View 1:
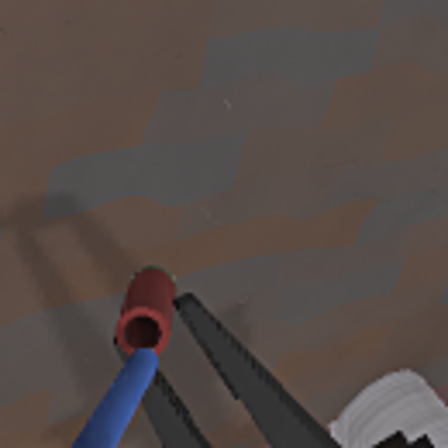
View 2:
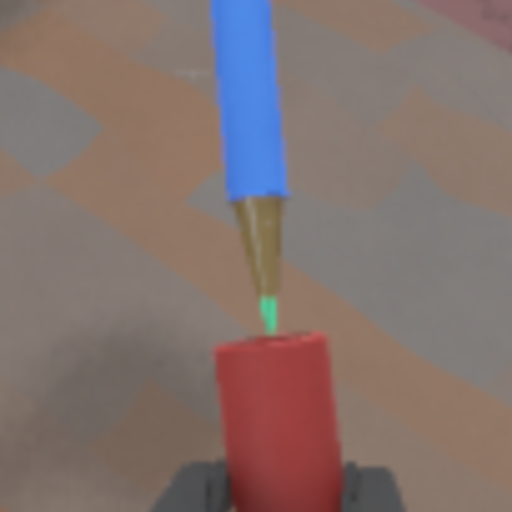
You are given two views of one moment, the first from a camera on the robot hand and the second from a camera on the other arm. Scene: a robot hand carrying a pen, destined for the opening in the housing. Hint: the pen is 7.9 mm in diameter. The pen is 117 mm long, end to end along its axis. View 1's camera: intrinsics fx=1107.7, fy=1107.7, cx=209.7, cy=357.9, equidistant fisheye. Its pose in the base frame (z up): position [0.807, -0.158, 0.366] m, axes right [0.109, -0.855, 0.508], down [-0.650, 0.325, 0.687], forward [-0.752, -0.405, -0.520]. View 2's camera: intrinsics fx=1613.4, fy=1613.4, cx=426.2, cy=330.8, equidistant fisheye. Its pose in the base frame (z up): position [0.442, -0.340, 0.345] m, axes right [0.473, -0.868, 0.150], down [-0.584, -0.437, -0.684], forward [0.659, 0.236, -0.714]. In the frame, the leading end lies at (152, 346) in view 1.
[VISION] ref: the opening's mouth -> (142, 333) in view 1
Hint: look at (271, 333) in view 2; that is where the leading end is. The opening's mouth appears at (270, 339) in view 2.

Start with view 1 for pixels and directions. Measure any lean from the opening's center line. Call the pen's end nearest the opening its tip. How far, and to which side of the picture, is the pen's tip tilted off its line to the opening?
4.9° to the right
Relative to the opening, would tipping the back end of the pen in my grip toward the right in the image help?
Yes
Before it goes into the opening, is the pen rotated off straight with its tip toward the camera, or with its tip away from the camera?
It's rotated with its tip away from the camera.
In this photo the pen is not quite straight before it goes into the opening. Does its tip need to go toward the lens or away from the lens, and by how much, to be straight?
Toward the lens, 5.5°
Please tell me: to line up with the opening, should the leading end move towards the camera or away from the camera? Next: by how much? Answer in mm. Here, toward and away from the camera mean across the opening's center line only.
towards, 3 mm
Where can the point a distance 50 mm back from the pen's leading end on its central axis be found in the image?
(125, 393)
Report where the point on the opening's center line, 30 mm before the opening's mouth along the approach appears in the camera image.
(133, 370)
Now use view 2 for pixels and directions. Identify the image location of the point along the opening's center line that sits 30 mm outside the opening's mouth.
(245, 116)
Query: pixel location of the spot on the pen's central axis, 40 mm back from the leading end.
(243, 36)
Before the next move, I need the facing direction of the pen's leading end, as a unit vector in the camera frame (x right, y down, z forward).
[0.11, 0.99, -0.06]
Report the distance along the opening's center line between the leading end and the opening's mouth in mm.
1 mm
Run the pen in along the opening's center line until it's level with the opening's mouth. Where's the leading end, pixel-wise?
(272, 341)
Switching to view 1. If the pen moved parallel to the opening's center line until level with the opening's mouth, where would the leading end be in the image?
(152, 345)
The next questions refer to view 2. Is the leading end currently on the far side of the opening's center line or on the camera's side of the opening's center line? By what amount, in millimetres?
camera's side, 5 mm
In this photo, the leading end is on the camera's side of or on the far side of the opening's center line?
camera's side
